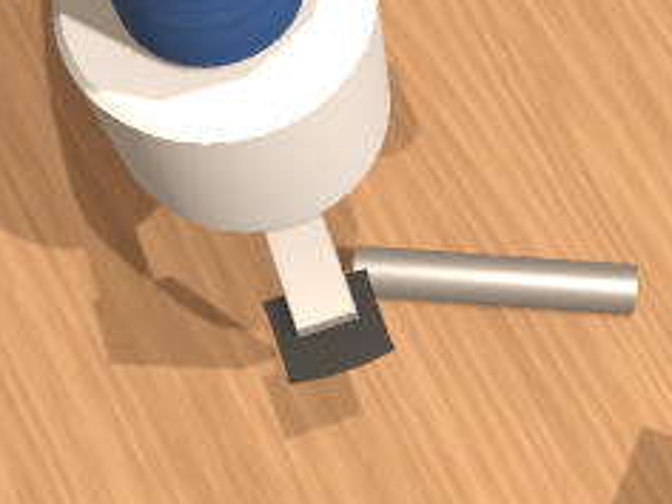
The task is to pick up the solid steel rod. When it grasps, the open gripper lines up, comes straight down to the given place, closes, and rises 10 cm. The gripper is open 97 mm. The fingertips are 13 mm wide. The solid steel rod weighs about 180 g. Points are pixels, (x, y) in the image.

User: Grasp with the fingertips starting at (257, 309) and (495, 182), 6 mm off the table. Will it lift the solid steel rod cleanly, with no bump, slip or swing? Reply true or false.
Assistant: false
